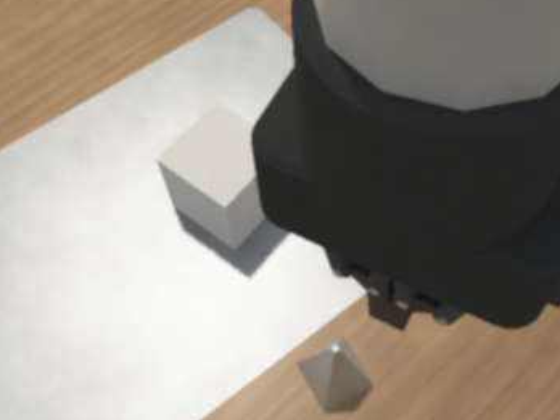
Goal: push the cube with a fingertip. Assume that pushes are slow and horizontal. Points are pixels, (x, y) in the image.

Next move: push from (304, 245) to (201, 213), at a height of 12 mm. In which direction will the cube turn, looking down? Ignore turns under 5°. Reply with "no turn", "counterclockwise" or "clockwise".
clockwise
